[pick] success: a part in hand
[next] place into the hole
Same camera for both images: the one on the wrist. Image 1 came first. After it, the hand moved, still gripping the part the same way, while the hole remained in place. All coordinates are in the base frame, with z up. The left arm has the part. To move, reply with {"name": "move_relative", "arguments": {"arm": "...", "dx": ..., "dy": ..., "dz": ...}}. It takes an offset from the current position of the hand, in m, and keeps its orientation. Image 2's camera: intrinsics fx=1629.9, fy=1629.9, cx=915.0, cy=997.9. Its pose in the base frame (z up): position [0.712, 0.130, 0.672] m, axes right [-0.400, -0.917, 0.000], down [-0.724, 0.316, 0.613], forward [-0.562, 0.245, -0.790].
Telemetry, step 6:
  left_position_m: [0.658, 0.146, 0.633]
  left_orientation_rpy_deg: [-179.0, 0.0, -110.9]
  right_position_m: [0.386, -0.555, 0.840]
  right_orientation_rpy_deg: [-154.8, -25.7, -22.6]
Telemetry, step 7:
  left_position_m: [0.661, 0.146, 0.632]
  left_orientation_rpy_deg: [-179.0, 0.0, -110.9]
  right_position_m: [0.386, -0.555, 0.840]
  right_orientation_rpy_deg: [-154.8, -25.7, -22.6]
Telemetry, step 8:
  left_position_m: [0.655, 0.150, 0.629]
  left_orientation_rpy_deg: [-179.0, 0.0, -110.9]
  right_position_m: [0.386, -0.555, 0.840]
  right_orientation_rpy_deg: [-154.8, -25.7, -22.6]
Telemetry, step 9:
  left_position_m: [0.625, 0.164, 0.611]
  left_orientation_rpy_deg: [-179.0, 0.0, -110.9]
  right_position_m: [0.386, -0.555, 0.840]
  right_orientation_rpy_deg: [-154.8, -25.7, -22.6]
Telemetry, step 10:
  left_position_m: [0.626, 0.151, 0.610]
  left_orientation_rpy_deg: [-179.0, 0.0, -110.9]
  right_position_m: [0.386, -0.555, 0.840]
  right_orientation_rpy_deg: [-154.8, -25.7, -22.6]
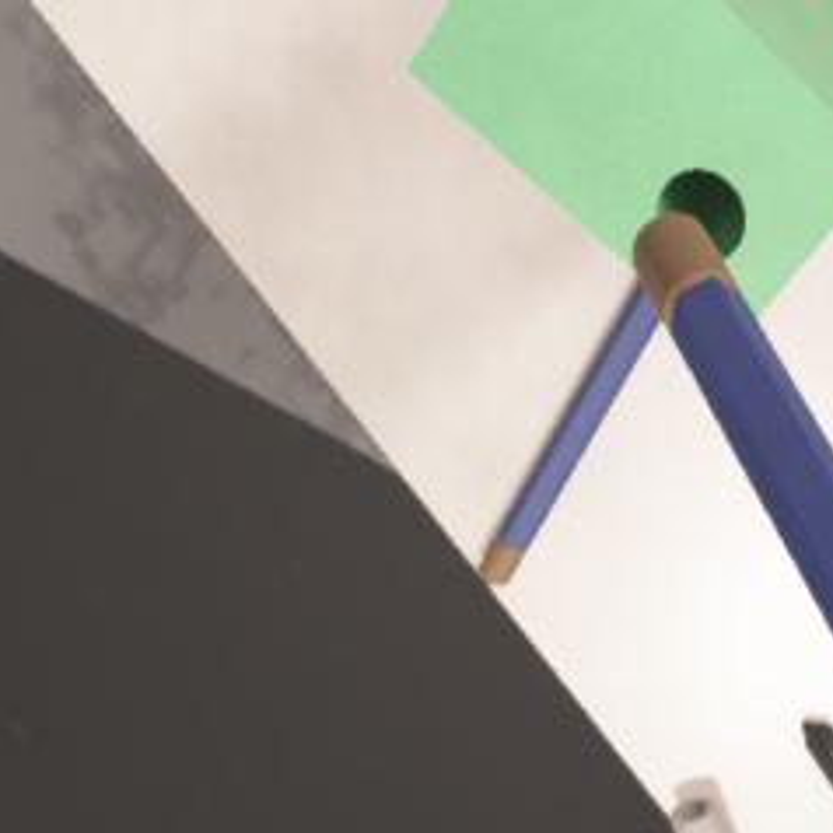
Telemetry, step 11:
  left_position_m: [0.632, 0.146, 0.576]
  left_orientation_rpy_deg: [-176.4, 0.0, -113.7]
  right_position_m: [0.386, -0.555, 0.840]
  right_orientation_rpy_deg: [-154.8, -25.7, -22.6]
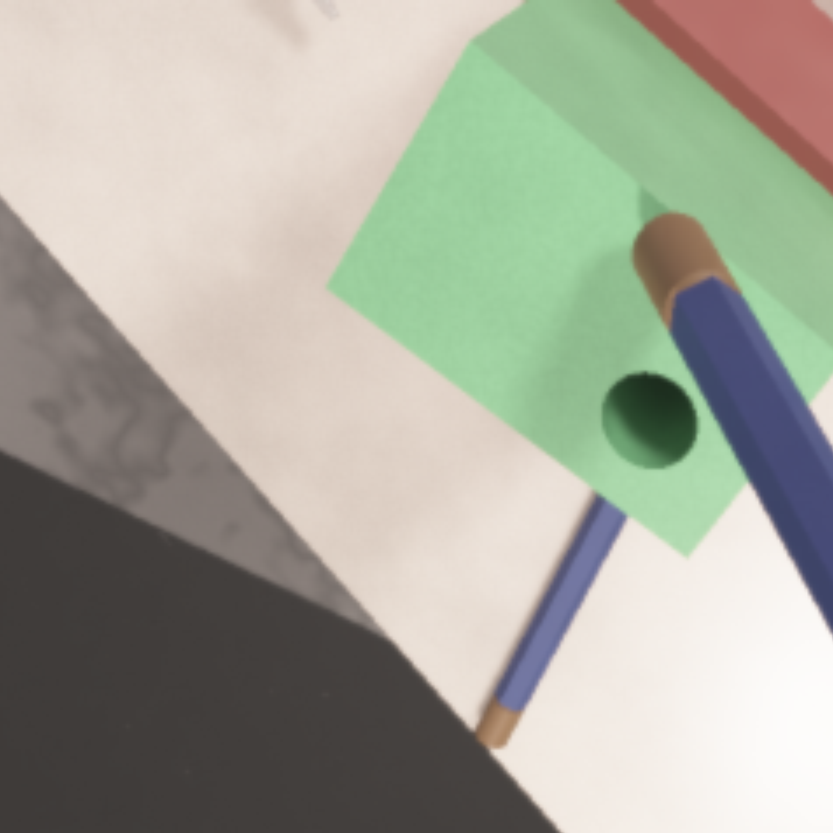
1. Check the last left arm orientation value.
[-176.4, 0.0, -113.7]
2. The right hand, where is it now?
[0.386, -0.555, 0.840]
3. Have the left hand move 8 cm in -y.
{"name": "move_relative", "arguments": {"arm": "left", "dx": 0.000, "dy": -0.080, "dz": 0.000}}
